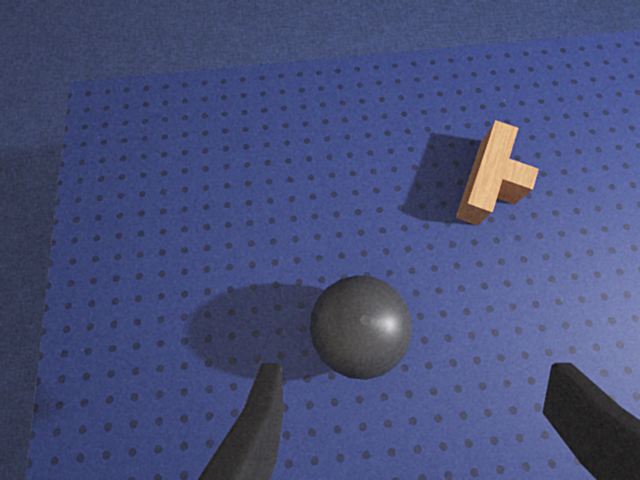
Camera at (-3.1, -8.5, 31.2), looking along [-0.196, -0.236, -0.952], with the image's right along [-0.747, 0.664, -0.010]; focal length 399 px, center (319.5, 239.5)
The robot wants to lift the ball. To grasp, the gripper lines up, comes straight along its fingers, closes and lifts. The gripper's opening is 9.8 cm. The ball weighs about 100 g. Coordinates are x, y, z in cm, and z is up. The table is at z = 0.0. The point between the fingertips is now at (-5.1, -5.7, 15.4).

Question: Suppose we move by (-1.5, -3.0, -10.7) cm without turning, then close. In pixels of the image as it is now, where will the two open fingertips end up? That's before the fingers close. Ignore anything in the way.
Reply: (287, 328) and (437, 327)

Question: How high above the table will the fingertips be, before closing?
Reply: 4.6 cm

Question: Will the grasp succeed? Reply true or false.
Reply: true
